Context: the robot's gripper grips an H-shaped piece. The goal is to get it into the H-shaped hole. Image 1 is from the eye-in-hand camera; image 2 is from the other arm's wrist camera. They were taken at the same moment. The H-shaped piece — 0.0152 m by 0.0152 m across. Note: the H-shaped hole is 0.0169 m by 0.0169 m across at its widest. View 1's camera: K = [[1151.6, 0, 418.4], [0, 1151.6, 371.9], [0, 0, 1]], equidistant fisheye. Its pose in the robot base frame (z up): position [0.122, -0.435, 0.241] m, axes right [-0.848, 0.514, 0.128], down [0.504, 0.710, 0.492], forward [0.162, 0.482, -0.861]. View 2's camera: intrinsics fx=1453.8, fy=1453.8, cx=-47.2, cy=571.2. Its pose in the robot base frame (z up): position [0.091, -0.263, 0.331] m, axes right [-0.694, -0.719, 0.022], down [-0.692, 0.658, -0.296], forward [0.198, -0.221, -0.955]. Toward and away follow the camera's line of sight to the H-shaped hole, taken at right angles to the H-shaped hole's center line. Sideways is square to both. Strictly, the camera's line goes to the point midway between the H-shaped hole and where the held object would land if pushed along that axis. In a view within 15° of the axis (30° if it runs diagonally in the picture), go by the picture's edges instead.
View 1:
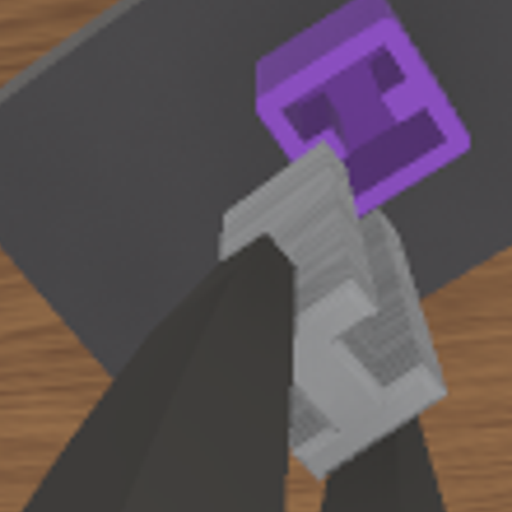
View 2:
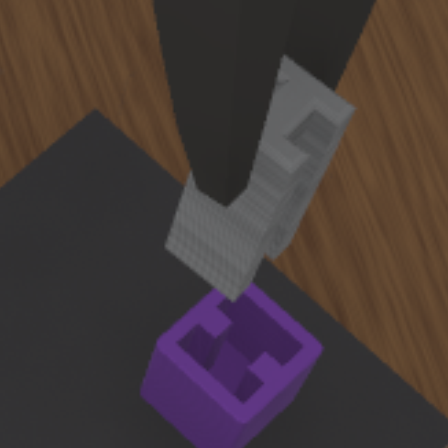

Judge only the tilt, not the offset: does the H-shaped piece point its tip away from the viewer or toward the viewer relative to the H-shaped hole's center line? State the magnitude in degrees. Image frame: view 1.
0°
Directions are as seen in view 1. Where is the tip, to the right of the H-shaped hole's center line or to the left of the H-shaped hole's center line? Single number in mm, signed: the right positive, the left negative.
-9
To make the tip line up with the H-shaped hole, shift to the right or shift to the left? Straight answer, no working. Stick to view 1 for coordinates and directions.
Right
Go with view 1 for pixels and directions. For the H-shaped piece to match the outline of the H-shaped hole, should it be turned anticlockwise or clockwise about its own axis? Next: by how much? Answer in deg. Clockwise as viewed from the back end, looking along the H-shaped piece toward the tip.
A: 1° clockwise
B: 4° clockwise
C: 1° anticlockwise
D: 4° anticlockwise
B
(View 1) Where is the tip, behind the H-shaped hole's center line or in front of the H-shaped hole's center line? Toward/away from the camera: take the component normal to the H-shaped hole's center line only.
Behind
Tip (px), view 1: (310, 220)
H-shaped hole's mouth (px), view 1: (364, 125)
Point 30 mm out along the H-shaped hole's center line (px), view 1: (387, 202)
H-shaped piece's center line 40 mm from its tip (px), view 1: (333, 383)
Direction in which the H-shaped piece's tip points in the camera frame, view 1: [-0.13, -0.49, 0.86]
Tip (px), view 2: (225, 248)
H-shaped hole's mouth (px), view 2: (240, 344)
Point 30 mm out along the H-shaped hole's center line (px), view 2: (278, 263)
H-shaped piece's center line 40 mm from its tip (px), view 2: (282, 110)
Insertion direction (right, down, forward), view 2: [-0.02, 0.30, 0.95]
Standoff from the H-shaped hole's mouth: 22 mm
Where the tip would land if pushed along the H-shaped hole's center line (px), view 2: (202, 308)
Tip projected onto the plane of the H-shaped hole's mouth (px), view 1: (304, 161)
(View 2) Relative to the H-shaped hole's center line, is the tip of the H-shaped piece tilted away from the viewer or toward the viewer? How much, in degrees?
0°
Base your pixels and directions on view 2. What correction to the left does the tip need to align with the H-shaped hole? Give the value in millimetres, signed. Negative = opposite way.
-9
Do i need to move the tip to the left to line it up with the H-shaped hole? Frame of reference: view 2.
No
